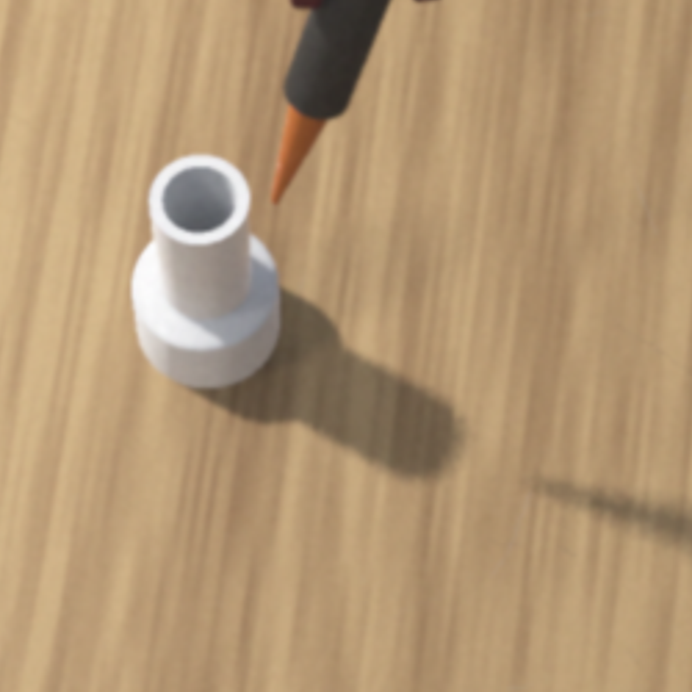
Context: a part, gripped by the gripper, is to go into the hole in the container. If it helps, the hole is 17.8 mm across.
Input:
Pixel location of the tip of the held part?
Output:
(274, 200)
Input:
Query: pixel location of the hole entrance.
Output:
(199, 199)
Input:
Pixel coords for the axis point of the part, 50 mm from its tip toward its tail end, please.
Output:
(334, 47)
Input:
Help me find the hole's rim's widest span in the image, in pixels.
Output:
76 px
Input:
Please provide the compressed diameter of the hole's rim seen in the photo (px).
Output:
67 px
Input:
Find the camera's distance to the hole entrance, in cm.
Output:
62.3 cm
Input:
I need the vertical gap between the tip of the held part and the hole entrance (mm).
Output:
10.5 mm
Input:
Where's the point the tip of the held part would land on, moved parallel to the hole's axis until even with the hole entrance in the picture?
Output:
(275, 224)
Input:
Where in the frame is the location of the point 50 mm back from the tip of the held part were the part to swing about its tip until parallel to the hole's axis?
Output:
(272, 73)
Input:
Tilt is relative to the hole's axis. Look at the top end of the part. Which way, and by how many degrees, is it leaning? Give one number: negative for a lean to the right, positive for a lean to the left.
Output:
-15°
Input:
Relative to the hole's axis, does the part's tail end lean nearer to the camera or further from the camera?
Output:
further
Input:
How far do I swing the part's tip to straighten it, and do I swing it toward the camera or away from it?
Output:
8°, away from the camera
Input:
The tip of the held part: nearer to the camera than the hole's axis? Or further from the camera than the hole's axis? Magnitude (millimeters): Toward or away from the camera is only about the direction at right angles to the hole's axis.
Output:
nearer, 7.7 mm
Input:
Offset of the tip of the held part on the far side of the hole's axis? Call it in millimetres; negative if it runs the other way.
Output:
-7.7
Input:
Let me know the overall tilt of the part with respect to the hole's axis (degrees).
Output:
18°
